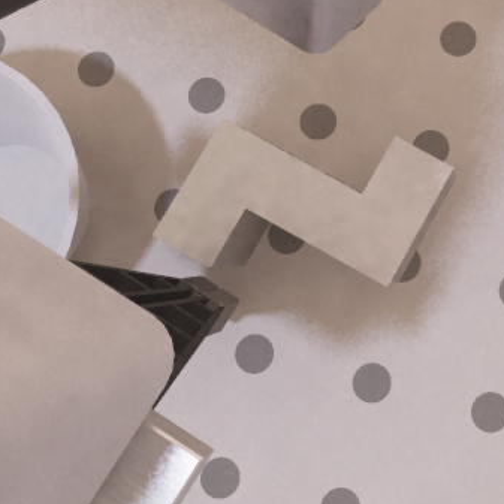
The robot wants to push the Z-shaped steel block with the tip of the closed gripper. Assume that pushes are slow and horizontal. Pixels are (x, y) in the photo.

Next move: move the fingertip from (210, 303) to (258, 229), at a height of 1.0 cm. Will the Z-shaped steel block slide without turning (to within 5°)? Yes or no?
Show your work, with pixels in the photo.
In the photo, it goes mostly up.
The center of mass is at (316, 204). Projected to the push's height, it's at (320, 205).
The push's line passes left of the center of mass.
Pushing up, left of the center of mass, turns it clockwise.
Answer: No
